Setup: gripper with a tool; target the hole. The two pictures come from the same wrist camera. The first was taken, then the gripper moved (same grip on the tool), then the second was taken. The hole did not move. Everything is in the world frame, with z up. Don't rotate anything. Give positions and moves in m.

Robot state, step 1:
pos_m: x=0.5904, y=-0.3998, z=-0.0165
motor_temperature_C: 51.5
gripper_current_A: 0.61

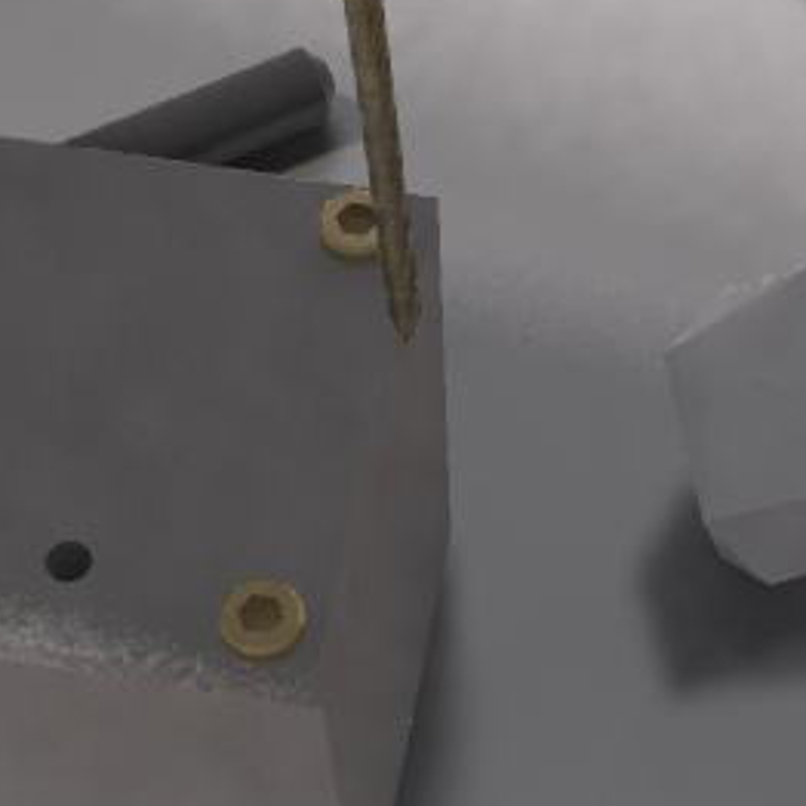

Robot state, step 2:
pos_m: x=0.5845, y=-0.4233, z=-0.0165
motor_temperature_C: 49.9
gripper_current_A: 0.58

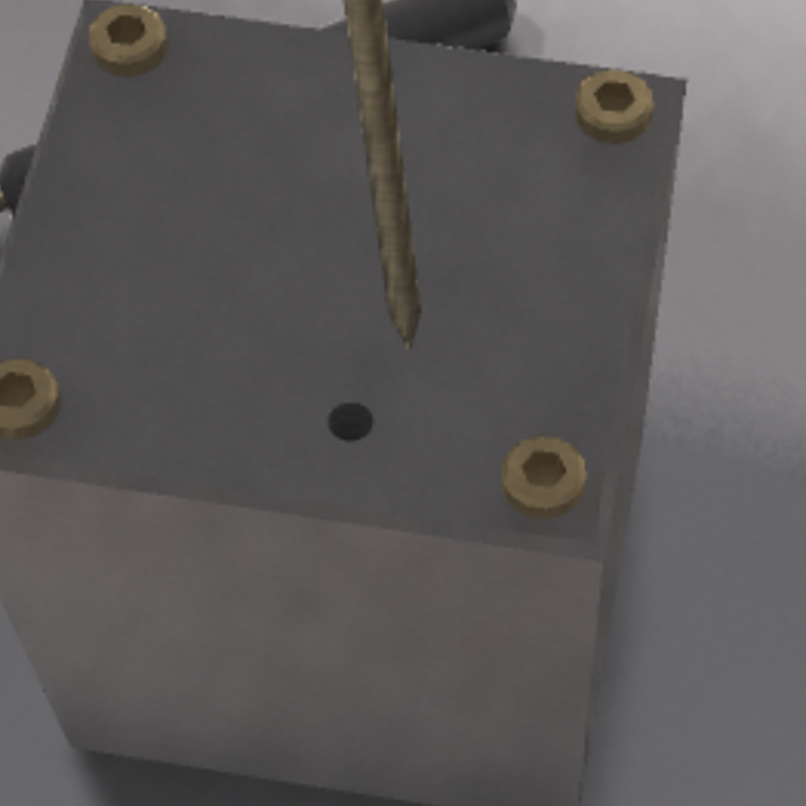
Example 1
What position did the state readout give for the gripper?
x=0.5845, y=-0.4233, z=-0.0165
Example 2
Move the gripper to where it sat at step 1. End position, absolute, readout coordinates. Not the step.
x=0.5904, y=-0.3998, z=-0.0165
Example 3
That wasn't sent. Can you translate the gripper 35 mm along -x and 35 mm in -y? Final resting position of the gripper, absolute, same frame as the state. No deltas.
x=0.5495, y=-0.4583, z=-0.0165
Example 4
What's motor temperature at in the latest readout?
49.9 C
